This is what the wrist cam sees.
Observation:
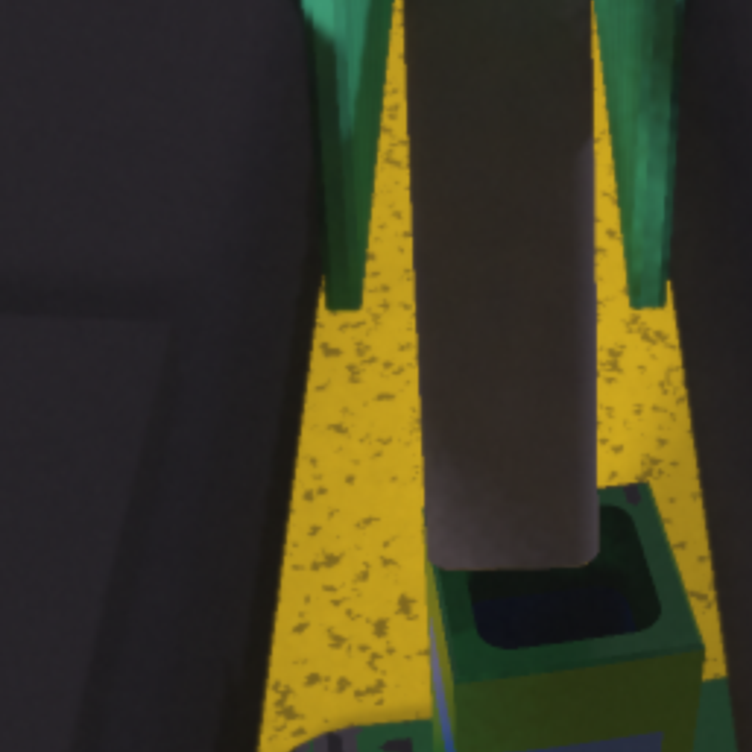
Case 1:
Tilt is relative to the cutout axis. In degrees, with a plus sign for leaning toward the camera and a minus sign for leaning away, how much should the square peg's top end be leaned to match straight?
+16°
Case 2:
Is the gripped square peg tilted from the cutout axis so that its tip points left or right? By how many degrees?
2° right
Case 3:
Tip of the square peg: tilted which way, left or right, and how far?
2° to the right
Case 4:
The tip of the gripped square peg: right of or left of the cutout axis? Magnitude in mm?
3.4 mm left
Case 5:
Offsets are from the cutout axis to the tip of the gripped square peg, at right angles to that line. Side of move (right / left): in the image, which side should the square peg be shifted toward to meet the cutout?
Right
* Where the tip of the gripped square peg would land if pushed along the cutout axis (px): (512, 560)
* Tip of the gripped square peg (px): (512, 531)
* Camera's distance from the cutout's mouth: 12.3 cm
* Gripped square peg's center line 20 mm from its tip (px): (505, 281)
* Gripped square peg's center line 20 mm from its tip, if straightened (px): (512, 322)
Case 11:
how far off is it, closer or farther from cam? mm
farther, 1.4 mm
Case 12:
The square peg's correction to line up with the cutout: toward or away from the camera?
Toward
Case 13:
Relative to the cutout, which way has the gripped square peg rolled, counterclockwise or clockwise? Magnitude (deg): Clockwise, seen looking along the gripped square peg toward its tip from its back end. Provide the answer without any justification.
9° clockwise
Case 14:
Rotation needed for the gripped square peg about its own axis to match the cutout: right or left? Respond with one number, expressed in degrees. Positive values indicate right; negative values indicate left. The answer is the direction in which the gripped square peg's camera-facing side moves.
9
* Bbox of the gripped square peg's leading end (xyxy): [436, 494, 588, 570]
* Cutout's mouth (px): (557, 574)
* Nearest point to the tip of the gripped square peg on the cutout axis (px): (558, 545)
